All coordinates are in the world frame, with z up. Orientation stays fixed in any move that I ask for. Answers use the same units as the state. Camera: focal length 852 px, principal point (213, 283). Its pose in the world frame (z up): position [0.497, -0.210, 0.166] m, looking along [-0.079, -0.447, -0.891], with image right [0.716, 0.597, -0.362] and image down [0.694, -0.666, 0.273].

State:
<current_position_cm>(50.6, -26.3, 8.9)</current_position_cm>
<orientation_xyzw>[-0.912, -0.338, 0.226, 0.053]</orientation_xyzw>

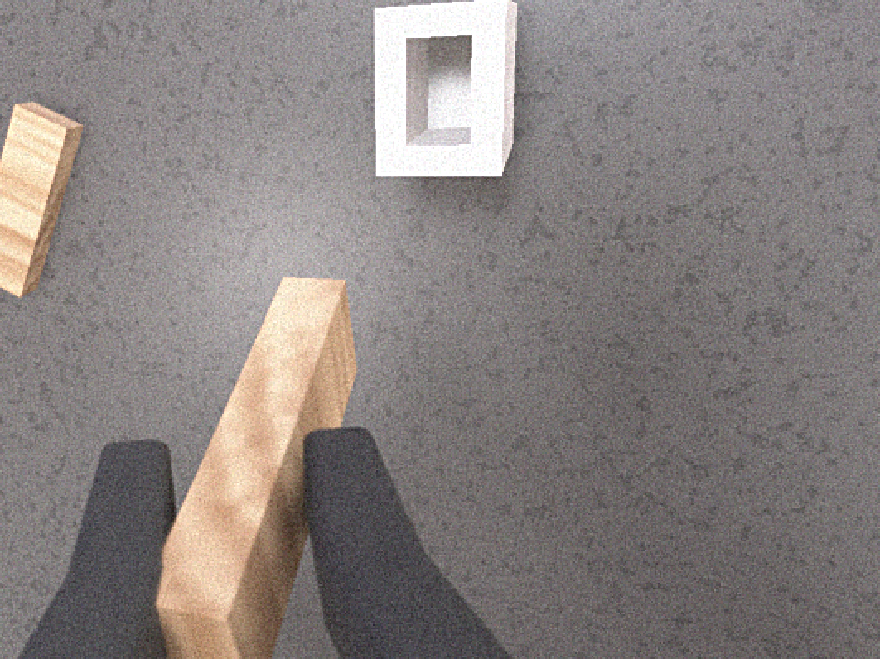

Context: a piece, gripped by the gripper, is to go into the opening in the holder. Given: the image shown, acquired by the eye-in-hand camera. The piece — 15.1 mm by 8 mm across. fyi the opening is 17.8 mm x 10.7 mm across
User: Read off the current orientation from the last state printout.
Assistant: [-0.912, -0.338, 0.226, 0.053]

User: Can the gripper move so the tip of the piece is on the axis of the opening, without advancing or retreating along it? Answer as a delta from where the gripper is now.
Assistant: (-1.2, 2.5, 0.0)
